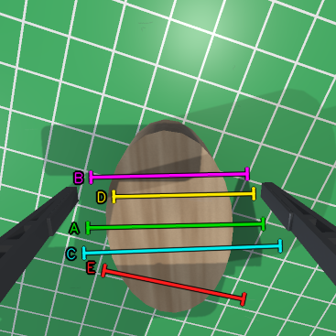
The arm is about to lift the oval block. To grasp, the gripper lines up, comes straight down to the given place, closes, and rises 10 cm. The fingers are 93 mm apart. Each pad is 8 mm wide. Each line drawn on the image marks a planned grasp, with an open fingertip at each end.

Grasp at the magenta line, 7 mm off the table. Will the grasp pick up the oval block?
Yes
